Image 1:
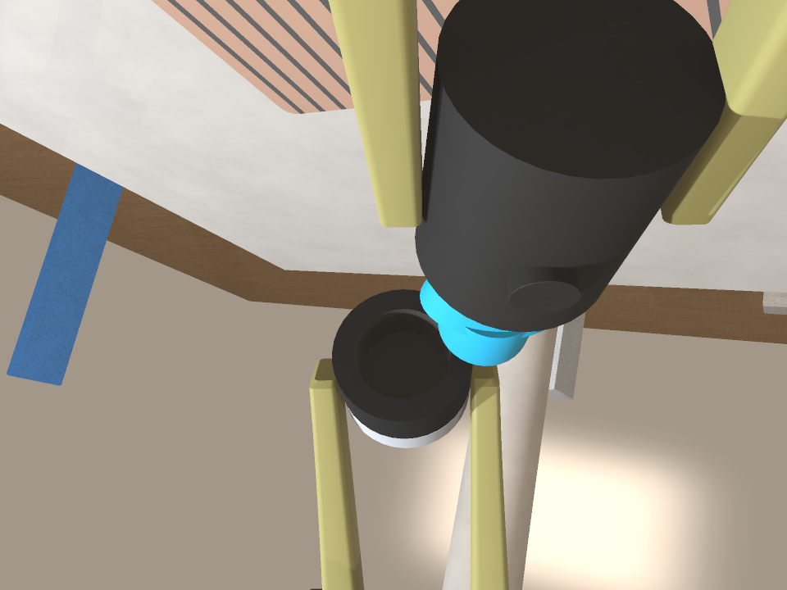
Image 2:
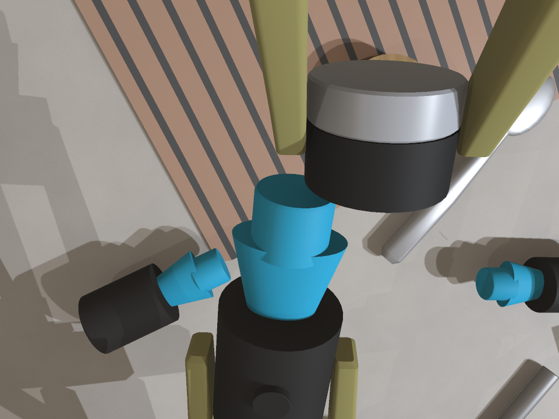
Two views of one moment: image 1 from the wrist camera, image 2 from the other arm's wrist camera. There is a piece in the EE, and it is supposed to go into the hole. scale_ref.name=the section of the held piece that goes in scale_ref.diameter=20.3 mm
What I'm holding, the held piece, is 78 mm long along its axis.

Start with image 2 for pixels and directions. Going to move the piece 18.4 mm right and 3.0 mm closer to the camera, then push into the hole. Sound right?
Not yet. Tilt the piece's back end 5° right, pivoting on its tip. Then make that move, and push it straight in.
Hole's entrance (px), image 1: [402, 352]
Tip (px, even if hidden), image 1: [482, 325]
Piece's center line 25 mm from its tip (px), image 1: [502, 271]
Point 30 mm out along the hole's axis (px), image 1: [394, 293]
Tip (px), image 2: [296, 189]
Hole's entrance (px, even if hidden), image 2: [374, 179]
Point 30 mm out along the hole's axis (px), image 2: [363, 285]
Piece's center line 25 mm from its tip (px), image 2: [285, 273]
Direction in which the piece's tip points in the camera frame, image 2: [0.10, -0.88, -0.46]
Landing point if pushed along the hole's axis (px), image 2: [296, 170]
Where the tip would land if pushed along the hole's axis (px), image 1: [481, 334]
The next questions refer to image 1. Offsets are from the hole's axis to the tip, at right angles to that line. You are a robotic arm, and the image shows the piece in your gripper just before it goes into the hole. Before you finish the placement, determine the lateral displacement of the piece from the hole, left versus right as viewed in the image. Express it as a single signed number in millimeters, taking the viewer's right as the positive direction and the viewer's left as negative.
+18.0 mm
